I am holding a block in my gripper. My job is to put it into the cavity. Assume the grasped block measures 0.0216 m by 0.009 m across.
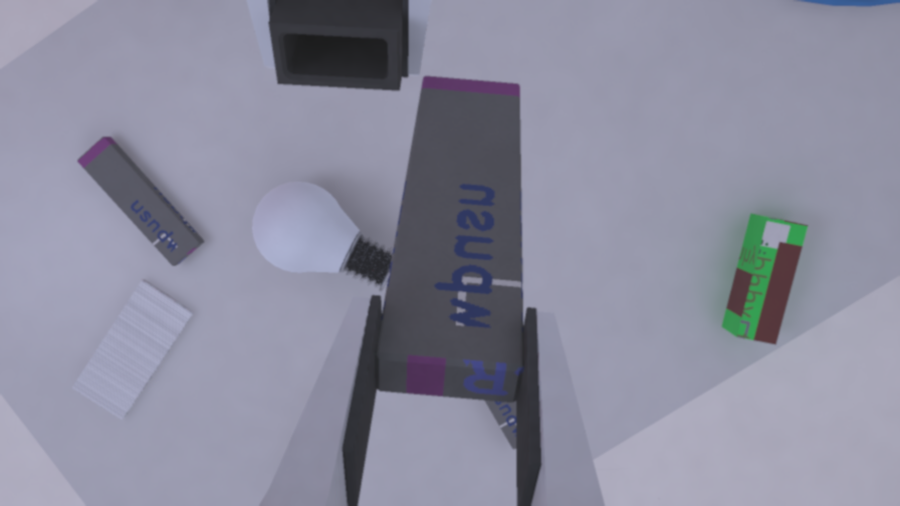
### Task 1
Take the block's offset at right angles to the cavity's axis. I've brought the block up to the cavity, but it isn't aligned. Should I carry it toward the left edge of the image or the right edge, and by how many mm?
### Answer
The left edge, 31 mm
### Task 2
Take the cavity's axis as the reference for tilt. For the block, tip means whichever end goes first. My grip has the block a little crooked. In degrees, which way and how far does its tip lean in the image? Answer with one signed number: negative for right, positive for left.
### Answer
-2°
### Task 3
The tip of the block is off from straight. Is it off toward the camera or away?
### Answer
away
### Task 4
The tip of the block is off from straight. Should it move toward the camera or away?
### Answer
toward
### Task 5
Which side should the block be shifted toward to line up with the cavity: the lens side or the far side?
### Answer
the lens side
